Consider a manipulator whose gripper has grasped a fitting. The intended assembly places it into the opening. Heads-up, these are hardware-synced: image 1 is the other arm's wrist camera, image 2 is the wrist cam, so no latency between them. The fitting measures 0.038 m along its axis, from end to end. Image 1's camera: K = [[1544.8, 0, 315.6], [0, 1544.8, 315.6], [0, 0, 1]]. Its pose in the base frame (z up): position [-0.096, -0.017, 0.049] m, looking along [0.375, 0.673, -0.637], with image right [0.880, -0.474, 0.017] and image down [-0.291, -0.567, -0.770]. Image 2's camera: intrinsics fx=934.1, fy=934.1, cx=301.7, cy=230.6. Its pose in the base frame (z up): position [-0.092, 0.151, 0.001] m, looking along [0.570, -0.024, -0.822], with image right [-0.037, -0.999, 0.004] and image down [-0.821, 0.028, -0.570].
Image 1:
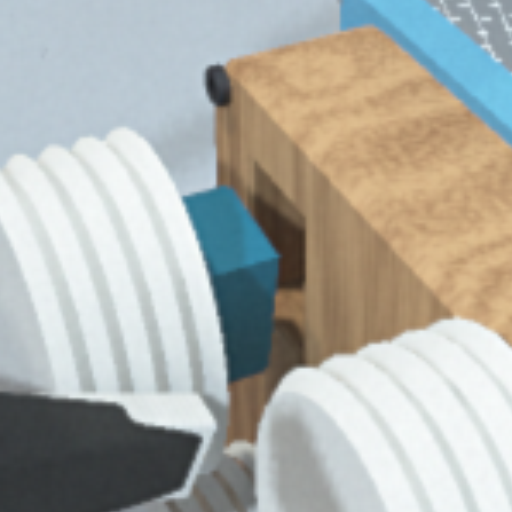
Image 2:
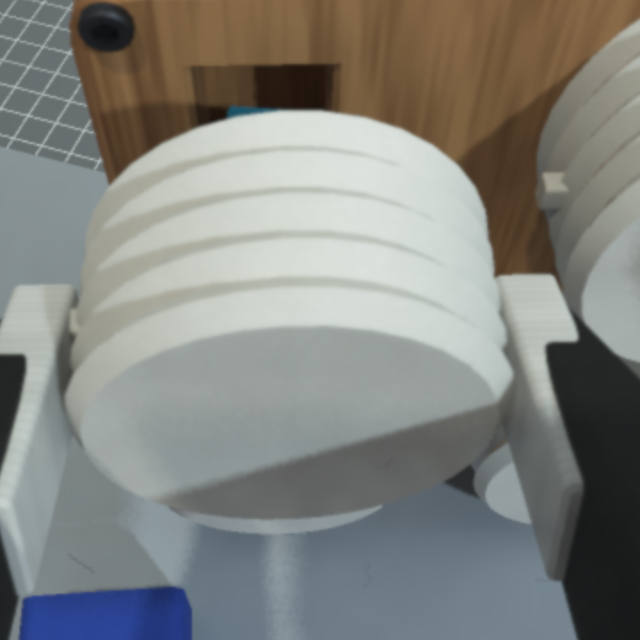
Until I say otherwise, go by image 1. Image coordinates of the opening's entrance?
(275, 258)

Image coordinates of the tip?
(251, 278)

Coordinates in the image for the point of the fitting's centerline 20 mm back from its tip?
(129, 315)

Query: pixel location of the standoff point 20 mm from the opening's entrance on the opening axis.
(156, 294)

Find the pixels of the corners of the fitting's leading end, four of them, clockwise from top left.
(232, 187), (279, 256), (269, 365), (225, 297)

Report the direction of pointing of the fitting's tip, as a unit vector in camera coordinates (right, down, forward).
[0.88, -0.29, 0.37]

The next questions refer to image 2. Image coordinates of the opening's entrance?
(265, 138)

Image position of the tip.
(283, 170)

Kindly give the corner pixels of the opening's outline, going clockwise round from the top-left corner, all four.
(189, 70), (334, 68), (328, 195), (206, 197)

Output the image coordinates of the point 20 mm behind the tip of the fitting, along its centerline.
(286, 300)

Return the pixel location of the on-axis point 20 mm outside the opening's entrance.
(265, 261)

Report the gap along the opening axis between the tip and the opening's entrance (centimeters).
0.54

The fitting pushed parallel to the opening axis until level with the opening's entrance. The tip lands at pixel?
(282, 139)

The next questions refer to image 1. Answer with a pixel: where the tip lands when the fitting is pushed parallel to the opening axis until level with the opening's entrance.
(282, 268)

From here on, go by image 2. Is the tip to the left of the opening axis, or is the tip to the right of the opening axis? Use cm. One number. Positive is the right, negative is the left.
+0.24

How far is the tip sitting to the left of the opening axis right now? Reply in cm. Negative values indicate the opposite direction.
-0.24

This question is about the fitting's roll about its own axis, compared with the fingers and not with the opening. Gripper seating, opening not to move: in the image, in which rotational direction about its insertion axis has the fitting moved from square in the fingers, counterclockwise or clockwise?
Clockwise

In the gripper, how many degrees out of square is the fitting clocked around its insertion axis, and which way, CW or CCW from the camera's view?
8.1° CW

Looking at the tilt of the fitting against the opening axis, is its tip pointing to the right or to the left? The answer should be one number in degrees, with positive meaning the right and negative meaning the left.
0.0

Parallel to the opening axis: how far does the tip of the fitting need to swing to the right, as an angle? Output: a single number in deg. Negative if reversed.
0.0

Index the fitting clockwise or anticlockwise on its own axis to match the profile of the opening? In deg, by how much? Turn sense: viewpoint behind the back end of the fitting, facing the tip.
8.1 degrees anticlockwise
